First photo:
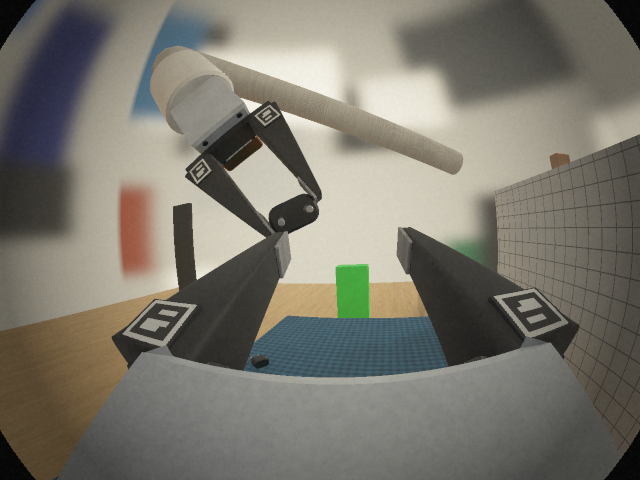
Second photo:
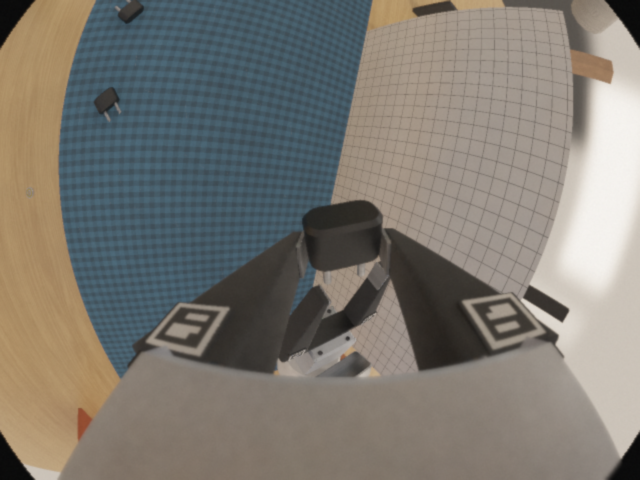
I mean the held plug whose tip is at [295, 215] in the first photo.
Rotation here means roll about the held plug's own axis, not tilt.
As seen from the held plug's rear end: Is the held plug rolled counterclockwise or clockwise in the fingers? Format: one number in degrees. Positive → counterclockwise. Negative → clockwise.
15

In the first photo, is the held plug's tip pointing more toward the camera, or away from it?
Toward

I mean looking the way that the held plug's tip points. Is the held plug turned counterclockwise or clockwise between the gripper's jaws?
Counterclockwise
